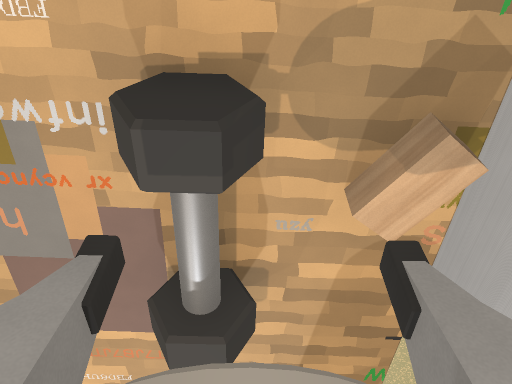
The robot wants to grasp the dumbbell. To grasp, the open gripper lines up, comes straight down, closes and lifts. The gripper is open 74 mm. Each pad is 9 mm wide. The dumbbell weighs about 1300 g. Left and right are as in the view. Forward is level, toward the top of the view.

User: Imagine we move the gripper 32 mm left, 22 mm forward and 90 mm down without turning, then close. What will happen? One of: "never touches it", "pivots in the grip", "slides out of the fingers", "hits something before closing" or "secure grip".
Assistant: slides out of the fingers
